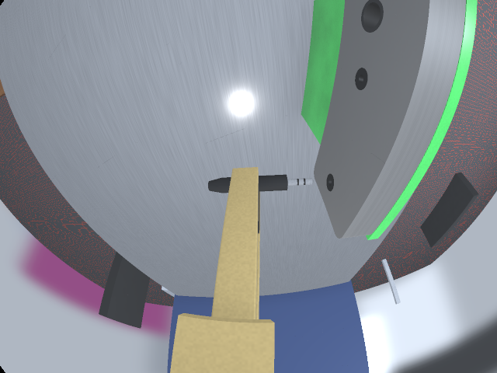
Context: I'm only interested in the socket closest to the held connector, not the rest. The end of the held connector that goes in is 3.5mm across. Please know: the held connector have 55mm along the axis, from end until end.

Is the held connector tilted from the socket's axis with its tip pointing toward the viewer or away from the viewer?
toward
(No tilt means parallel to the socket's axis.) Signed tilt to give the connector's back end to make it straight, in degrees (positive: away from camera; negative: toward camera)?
-7°
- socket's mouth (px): (330,182)
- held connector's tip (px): (312,181)
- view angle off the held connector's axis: 77°
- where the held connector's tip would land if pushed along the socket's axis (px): (330,181)
